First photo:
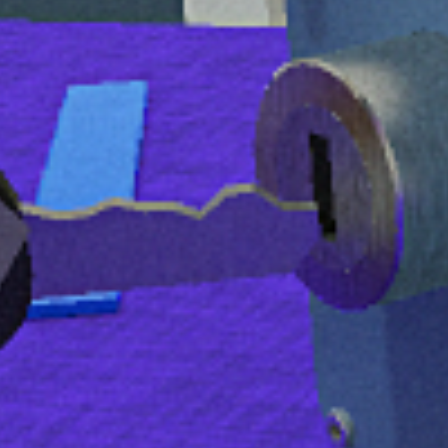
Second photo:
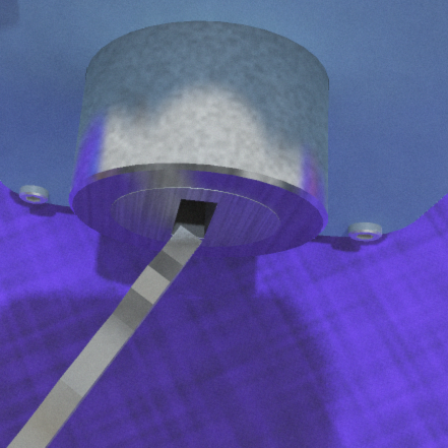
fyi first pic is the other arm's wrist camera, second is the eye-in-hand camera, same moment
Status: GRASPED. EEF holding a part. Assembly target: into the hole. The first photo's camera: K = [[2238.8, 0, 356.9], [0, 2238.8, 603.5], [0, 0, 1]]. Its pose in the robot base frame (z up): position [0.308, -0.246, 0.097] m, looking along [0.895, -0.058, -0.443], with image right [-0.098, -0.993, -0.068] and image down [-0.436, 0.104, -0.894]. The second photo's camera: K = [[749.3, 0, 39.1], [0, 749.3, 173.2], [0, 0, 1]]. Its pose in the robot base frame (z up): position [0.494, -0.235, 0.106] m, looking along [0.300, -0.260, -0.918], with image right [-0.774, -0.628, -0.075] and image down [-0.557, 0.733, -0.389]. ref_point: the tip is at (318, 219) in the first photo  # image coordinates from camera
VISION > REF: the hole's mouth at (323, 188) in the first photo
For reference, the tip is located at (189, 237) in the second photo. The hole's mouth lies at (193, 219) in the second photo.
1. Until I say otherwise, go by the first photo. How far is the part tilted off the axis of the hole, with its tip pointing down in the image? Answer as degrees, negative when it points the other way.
9
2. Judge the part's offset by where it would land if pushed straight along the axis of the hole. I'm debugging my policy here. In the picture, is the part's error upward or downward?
Downward
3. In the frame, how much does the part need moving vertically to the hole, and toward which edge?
2.5 mm, toward the top edge
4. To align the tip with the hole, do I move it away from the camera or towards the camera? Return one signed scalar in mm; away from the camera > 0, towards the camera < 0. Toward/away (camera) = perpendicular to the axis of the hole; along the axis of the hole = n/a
-0.9
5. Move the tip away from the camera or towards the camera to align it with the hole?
towards
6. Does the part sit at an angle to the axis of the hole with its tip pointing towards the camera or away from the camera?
towards
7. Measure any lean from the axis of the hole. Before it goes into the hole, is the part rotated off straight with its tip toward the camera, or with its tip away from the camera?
It's rotated with its tip toward the camera.
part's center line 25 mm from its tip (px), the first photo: (35, 247)
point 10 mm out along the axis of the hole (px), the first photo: (228, 213)
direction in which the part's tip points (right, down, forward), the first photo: [0.99, -0.11, 0.05]
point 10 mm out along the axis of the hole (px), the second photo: (184, 330)
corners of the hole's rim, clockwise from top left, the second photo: (180, 198), (218, 202), (203, 238), (171, 234)
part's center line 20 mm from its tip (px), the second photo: (53, 413)
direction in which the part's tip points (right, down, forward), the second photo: [0.63, -0.73, 0.25]
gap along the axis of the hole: 0.8 mm
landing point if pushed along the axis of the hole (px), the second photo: (189, 228)
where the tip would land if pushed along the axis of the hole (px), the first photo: (325, 217)
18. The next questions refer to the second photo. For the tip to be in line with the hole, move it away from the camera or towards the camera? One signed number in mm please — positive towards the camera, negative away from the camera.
2.6
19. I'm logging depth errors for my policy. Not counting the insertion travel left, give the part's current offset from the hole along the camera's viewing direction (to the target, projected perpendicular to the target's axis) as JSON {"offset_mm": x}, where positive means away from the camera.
{"offset_mm": 2.6}
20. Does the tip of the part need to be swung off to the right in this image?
No.
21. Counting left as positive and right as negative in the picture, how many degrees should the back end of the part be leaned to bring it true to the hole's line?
-31°
